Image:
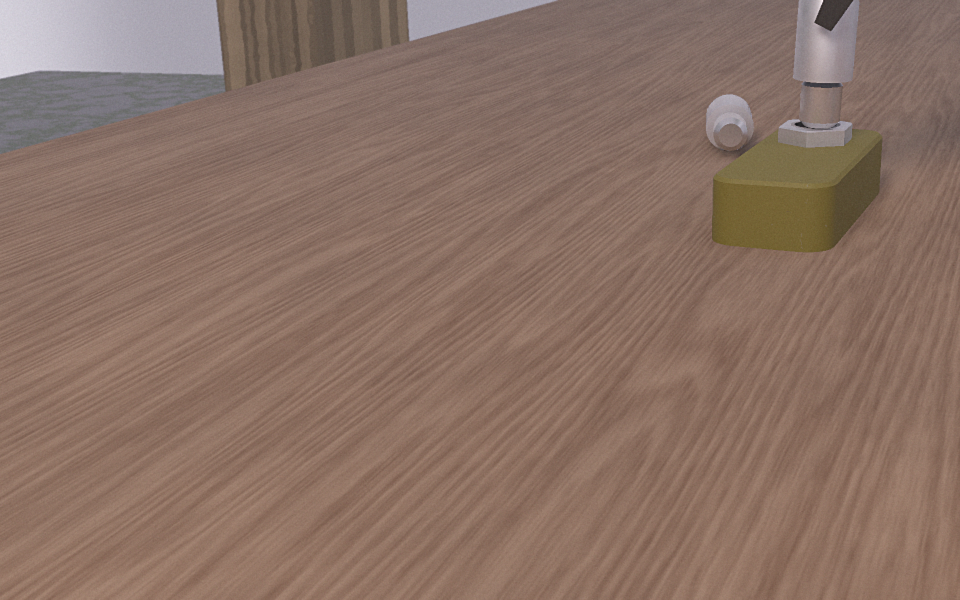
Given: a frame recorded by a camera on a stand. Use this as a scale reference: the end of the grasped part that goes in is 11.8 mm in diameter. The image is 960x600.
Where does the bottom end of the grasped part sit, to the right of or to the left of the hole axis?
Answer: right
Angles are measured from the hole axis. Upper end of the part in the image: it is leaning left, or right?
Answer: right
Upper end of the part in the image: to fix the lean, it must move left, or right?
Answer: left
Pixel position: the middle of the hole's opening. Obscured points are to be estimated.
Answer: (815, 124)
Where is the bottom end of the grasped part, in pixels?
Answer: (818, 125)
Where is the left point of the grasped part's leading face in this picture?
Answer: (804, 125)
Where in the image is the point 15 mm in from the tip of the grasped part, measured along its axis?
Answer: (822, 75)
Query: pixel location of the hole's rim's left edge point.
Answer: (794, 124)
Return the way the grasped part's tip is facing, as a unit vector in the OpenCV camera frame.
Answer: [0.01, 0.95, 0.32]
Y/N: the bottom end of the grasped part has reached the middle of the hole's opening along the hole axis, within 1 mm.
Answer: yes
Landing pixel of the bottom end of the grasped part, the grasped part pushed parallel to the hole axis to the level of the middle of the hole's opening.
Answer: (818, 126)
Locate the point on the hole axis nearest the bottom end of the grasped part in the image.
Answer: (815, 123)
